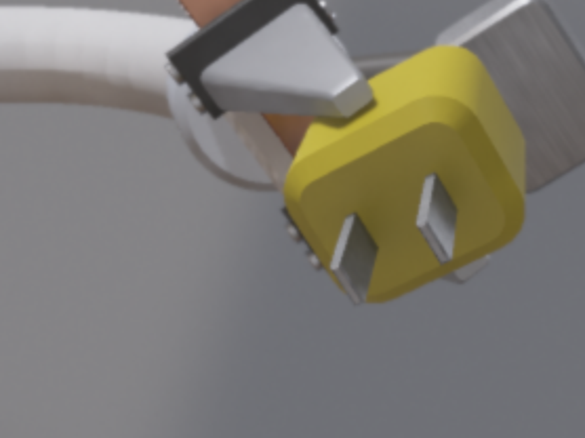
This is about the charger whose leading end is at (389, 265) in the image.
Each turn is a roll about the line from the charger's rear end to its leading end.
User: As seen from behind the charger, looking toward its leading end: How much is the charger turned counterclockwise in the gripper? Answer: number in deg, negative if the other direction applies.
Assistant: 5

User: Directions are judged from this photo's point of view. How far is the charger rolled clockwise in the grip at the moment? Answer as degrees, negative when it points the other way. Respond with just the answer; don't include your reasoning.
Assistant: 5

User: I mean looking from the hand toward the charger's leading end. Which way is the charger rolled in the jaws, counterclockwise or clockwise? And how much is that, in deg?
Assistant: counterclockwise, 5°

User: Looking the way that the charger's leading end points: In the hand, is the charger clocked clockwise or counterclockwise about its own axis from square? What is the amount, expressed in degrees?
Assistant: counterclockwise, 5°
